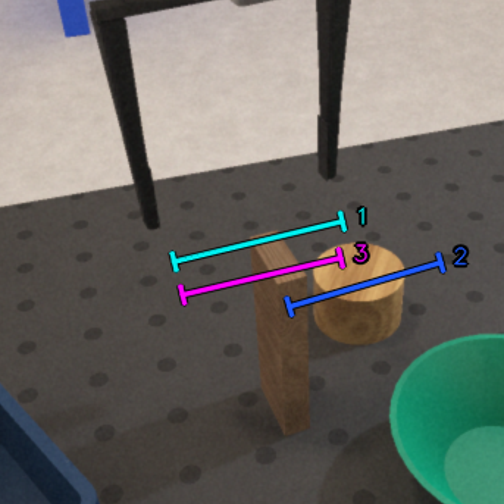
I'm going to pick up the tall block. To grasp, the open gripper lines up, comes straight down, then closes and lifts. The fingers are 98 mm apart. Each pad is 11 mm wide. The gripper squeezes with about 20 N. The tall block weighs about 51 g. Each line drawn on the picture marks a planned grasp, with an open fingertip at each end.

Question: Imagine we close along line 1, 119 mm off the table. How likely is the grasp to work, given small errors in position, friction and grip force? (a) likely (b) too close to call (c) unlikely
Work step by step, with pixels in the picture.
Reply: Open fingertips: (174, 261) and (342, 221)
Way in: clear.
The fingers overlap it by 4 mm from their tips.
Width at the pads: 16 mm
Once gripped, the pads press on it head-on.
Weight: about 51 g
Center of mass: (281, 338), 19 mm horizontally from the middle of where it's gripped
The pads can hold that.
Answer: a
